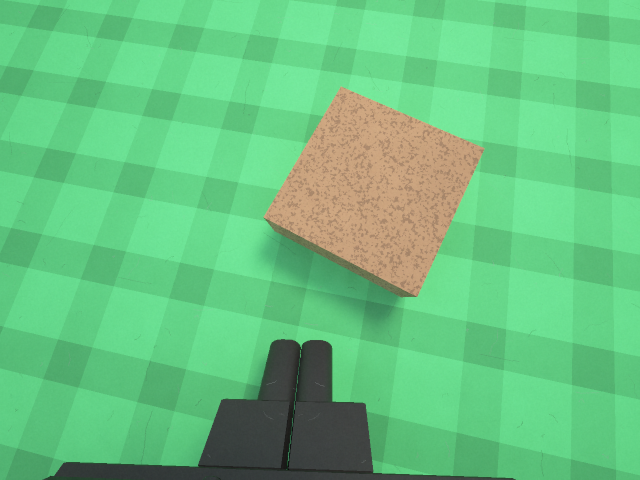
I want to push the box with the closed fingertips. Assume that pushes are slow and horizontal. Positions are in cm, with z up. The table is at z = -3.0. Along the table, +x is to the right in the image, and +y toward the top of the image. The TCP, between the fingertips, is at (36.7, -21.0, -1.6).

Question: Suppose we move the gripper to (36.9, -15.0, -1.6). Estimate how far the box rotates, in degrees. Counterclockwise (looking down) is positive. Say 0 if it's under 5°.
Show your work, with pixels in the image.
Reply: The push goes from (301, 344) to (307, 216).
In the image, it goes mostly up.
The center of mass is at (371, 193).
The push's line passes left of the center of mass.
Pushing up, left of the center of mass, turns it clockwise.
Answer: -15

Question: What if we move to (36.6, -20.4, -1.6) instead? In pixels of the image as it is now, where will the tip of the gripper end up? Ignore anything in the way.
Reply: (297, 331)
